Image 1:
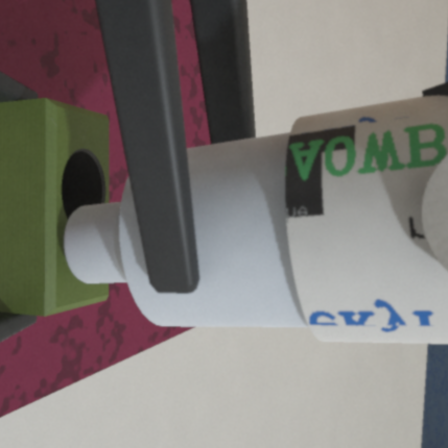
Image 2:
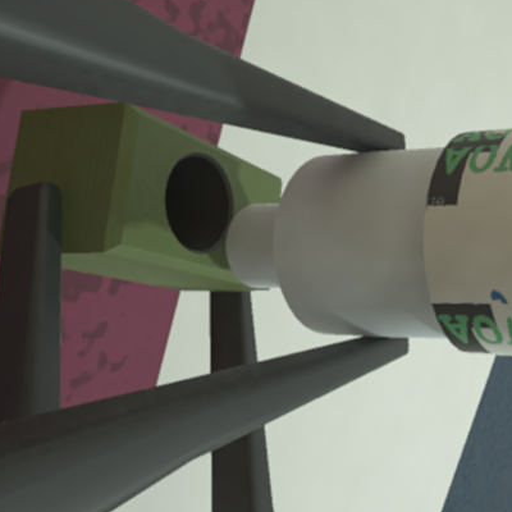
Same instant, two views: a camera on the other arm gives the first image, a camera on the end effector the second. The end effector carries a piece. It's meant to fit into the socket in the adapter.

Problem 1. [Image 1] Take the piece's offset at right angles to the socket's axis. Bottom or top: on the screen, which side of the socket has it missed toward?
bottom

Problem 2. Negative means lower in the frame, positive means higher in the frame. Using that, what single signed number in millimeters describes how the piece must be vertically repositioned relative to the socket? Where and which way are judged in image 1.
+13.0 mm

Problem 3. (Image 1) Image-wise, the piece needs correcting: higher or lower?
Higher

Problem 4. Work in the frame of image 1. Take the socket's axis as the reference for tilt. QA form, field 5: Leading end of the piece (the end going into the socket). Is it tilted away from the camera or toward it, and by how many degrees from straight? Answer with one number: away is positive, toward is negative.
2°

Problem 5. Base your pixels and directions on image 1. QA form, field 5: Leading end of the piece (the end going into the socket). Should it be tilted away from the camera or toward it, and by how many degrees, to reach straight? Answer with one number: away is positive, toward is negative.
-2°

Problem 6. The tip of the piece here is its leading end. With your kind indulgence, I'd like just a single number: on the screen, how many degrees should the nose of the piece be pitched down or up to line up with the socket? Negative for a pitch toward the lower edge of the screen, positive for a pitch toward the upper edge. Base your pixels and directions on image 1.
+5°

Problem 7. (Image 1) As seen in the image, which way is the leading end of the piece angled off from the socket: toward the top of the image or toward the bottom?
bottom

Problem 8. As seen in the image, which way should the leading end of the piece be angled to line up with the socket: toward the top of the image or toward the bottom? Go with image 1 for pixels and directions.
top

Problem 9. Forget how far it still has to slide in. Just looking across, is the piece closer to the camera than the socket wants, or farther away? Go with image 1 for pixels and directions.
closer

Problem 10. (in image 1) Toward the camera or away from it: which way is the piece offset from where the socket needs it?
Toward
